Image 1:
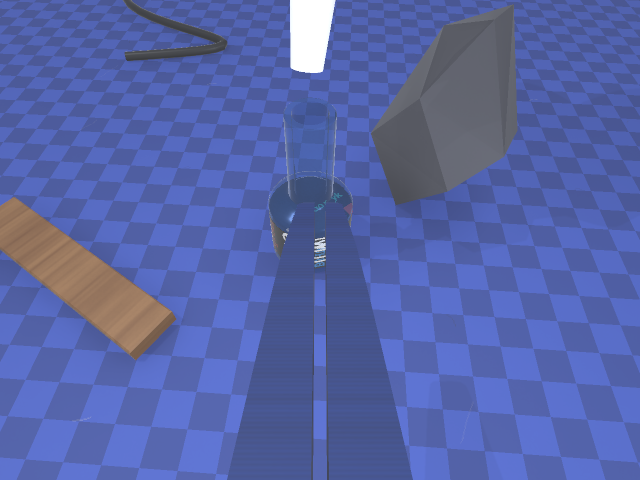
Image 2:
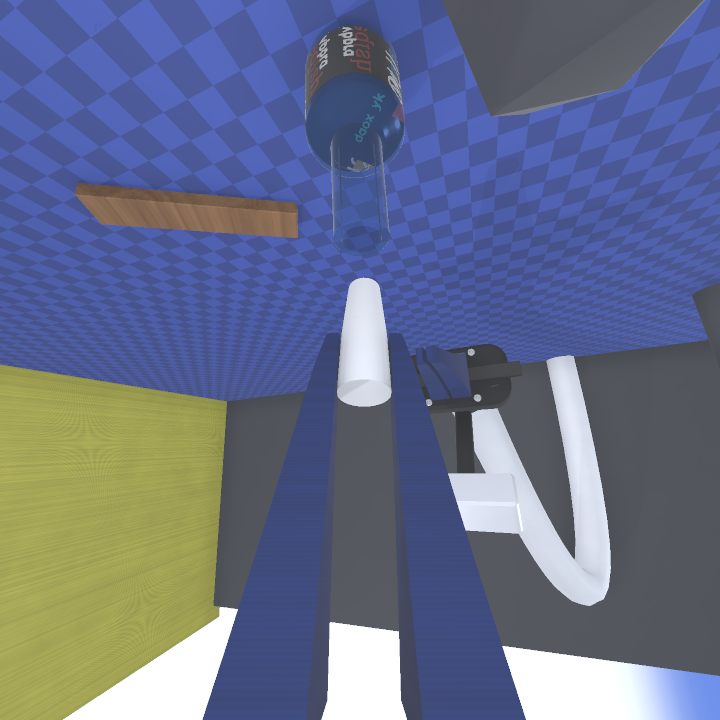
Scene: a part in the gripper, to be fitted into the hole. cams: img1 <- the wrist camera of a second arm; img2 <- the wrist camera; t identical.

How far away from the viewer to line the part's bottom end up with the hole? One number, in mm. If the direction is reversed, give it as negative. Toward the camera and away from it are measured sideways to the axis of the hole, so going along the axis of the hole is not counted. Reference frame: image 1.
1.7

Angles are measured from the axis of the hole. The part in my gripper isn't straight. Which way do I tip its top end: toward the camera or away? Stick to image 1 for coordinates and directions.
Toward the camera.

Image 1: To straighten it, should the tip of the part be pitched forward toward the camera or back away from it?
The tip should be pitched back away from the camera.

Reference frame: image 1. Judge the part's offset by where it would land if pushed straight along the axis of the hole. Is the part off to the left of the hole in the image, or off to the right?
It's off to the left.

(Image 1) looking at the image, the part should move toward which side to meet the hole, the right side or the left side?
the right side

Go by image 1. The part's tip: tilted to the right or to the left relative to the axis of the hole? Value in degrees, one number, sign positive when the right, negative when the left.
-6

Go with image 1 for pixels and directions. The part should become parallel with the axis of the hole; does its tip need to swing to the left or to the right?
right
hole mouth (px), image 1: (310, 112)
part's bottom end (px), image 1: (306, 68)
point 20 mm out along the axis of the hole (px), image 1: (309, 58)
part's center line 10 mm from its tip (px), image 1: (309, 33)
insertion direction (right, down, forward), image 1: [-0.01, 0.60, 0.80]
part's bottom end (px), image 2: (364, 290)
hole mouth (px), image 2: (361, 240)
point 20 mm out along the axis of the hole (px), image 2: (364, 293)
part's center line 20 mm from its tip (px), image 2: (364, 337)
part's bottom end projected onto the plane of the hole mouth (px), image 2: (361, 243)
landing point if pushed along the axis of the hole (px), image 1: (307, 116)
